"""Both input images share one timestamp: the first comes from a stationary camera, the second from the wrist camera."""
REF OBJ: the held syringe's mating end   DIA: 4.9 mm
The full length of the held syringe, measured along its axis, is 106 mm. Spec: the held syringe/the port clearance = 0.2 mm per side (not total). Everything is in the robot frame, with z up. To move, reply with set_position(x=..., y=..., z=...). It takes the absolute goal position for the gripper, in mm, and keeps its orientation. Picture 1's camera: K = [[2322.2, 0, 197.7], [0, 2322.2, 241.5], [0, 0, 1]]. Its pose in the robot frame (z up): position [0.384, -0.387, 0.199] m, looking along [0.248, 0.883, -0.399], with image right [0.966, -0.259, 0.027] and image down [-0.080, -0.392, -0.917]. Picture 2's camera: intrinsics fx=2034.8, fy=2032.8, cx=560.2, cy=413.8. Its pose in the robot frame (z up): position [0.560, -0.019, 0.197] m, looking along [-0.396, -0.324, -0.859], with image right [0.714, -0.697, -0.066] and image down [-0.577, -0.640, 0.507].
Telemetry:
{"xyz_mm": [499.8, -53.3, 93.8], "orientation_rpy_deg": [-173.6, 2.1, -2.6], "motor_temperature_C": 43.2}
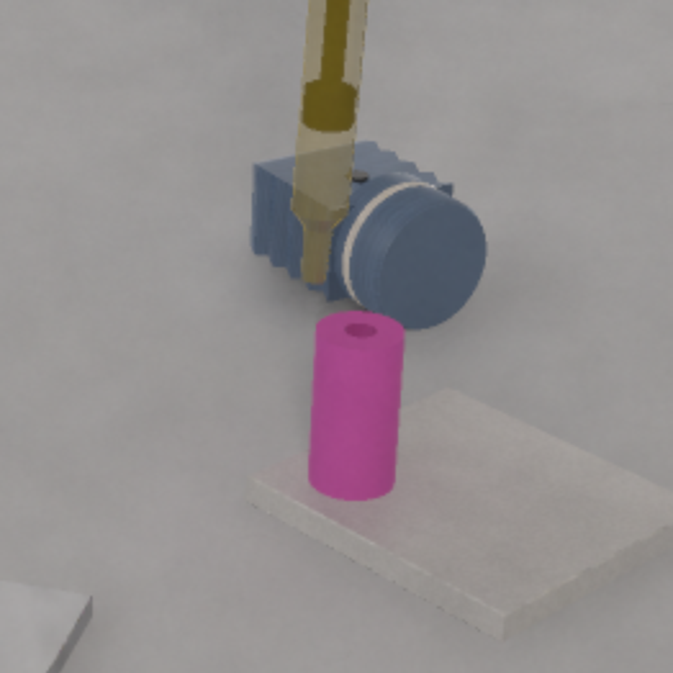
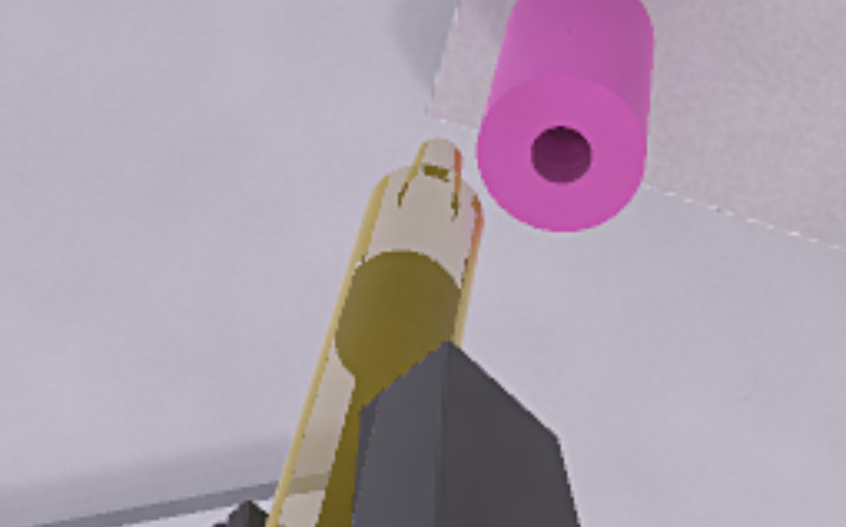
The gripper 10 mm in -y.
set_position(x=499.8, y=-63.3, z=93.8)
